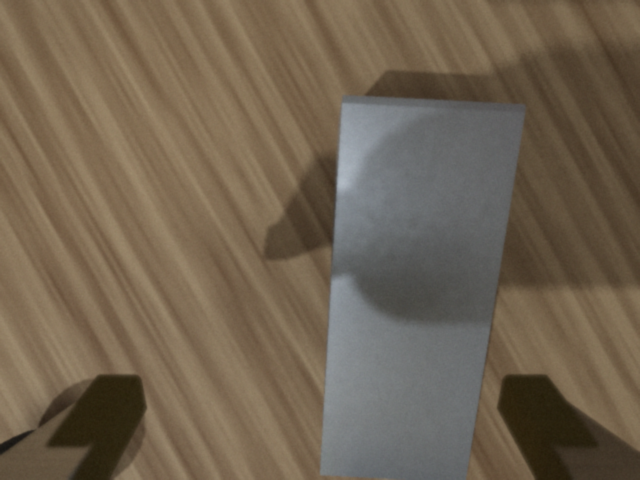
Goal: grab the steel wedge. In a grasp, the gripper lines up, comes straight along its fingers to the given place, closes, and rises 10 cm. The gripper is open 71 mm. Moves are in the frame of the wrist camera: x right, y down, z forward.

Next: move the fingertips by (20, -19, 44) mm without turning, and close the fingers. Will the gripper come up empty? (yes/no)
no
